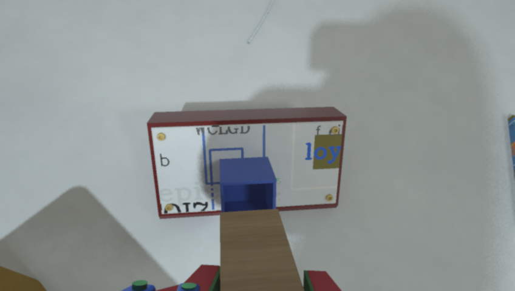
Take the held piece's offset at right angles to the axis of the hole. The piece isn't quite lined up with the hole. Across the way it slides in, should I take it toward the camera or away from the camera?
away
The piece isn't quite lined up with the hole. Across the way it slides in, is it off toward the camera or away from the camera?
toward
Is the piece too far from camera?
No
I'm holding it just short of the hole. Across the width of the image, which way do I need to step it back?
To the right.
